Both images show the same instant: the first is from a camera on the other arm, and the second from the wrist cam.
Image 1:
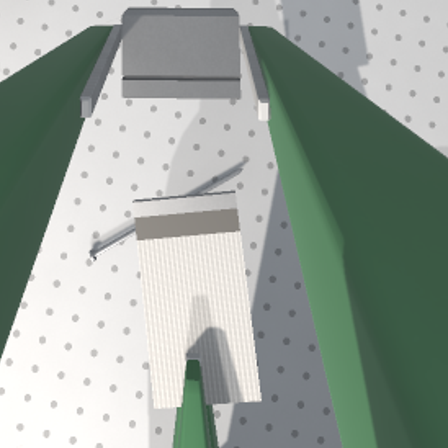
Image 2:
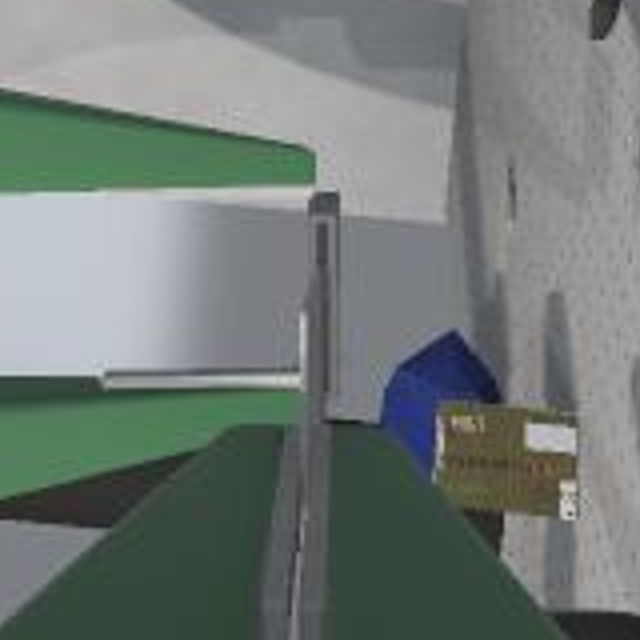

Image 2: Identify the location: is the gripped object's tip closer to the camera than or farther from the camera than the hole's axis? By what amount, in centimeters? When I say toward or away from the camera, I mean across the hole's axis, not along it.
Closer, 0.1 cm
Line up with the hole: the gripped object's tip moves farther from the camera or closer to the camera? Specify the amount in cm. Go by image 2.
Farther, 0.1 cm
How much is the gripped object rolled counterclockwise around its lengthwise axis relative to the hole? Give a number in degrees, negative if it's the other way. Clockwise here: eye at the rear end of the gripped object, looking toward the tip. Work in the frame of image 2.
0
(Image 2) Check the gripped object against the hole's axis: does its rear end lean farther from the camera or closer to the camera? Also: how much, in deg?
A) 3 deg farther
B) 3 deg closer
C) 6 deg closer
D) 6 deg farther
C
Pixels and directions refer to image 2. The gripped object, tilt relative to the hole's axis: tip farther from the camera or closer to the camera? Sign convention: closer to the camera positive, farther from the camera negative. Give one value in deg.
-6
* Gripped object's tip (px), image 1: [183, 196]
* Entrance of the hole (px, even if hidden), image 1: [181, 95]
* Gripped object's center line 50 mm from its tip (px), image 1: [206, 393]
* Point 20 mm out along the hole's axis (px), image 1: [181, 169]
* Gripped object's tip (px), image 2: [322, 354]
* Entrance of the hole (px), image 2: [323, 308]
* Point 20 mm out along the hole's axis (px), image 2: [320, 342]
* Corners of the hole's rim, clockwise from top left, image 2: [317, 223], [328, 223], [330, 393], [318, 392]
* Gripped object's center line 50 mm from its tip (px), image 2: [305, 446]
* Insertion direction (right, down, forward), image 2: [0.08, -0.03, 1.00]
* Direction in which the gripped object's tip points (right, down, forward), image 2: [0.10, 0.08, 0.99]
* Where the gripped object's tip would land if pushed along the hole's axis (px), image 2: [325, 305]
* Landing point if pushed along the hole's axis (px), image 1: [182, 94]
